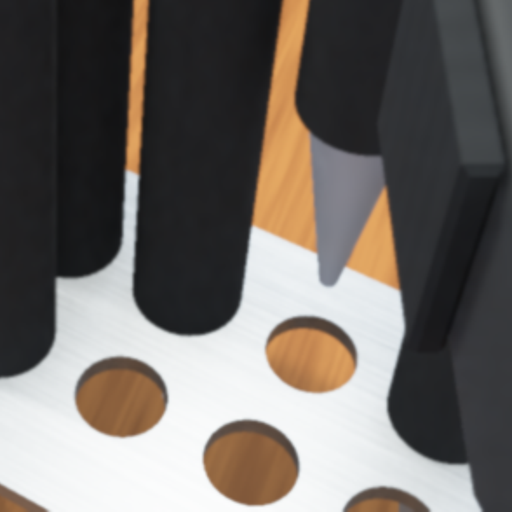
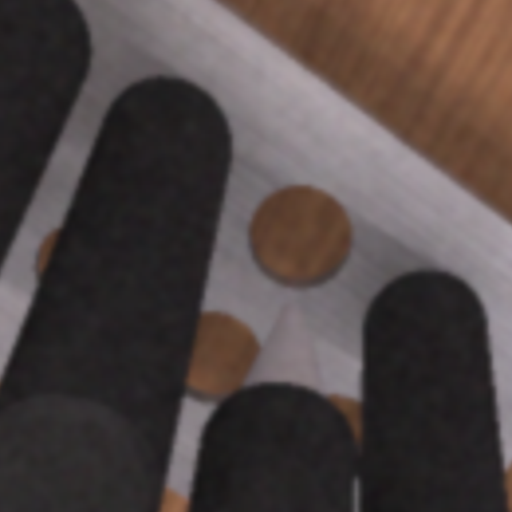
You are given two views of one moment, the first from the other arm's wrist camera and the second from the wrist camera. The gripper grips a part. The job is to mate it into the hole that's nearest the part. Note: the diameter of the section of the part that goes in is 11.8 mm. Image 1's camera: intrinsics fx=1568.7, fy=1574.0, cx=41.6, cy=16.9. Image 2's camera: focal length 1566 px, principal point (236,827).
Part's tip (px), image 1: (328,279)
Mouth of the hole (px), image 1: (311,353)
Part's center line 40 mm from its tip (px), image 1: (373,50)
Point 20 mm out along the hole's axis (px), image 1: (329,260)
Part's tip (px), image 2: (292,312)
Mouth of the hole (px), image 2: (300,238)
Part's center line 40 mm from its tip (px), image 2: (273,502)
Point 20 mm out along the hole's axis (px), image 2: (292,311)
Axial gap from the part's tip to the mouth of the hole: 17.6 mm
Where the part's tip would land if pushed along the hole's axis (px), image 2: (298,247)
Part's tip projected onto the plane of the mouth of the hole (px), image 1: (311,361)
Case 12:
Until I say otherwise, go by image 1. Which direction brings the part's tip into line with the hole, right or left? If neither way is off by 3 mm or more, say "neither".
neither
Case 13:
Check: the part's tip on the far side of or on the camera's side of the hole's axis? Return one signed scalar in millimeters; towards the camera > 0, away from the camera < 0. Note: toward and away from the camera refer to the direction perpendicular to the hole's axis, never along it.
1.1
